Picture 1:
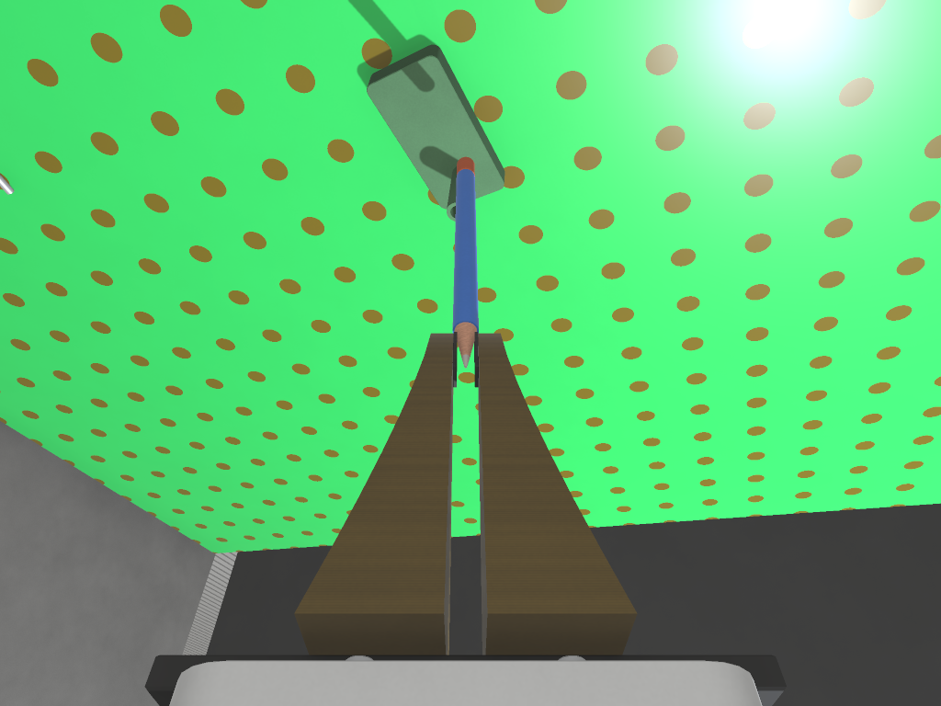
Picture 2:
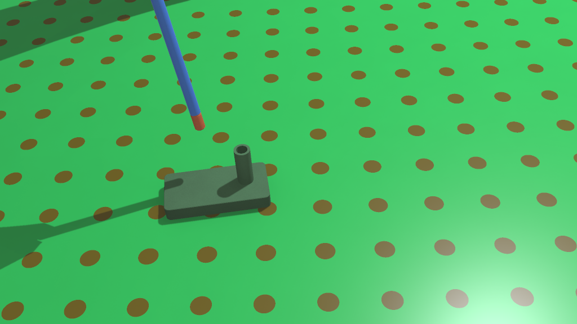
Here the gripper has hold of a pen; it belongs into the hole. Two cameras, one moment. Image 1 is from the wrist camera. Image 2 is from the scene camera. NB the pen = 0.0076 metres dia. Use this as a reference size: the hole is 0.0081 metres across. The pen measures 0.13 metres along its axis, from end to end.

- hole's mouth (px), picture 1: [458, 212]
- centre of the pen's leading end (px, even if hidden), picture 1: [465, 164]
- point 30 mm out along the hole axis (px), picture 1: [453, 255]
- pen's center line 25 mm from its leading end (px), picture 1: [465, 190]
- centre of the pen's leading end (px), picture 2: [200, 128]
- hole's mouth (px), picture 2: [241, 149]
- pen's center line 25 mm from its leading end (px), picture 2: [190, 98]
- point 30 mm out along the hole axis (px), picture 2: [237, 116]
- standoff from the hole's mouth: 8.6 mm
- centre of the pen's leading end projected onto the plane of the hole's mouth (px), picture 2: [202, 137]
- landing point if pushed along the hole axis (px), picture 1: [467, 152]
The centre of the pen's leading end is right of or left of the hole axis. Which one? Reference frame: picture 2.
left
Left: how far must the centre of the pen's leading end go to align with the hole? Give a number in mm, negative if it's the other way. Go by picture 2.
-26.2
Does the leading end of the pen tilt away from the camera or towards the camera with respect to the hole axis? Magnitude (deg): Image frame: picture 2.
towards, 9 degrees
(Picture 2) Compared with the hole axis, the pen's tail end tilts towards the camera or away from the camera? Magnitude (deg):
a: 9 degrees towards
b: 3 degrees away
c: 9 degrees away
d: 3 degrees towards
c
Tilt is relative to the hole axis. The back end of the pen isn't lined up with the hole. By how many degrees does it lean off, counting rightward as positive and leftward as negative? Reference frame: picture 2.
-7°
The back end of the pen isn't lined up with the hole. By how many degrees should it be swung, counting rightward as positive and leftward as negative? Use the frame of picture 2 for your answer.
+7°
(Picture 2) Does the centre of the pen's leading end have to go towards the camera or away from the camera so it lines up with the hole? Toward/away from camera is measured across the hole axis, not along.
towards
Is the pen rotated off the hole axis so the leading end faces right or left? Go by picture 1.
left
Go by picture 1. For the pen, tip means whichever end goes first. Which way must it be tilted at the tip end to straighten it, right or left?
right
